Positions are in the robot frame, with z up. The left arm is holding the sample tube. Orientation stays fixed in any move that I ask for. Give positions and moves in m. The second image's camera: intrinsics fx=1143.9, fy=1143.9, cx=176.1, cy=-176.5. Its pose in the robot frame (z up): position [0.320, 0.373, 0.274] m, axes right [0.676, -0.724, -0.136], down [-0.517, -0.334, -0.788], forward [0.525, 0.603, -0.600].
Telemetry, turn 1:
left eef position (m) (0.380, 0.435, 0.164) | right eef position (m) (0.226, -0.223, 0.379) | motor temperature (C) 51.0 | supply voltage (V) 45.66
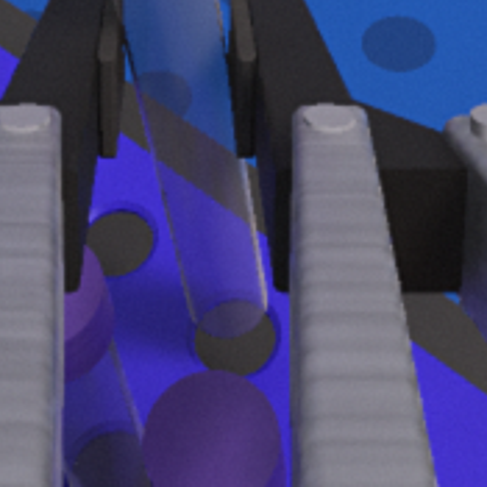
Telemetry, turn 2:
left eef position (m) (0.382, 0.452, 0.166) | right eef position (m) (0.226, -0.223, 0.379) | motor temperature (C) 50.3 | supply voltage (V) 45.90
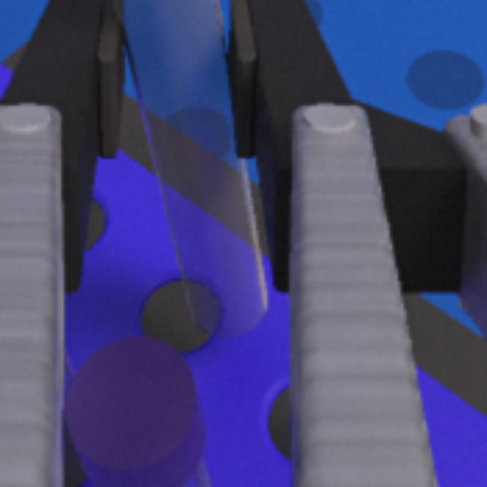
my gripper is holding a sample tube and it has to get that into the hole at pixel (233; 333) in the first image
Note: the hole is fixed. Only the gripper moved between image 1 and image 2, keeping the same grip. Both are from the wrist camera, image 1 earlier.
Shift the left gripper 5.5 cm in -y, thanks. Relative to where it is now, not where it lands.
(0.000, -0.055, 0.000)

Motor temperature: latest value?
50.3 C

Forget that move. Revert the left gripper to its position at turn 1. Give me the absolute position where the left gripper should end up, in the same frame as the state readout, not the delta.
(0.380, 0.435, 0.164)
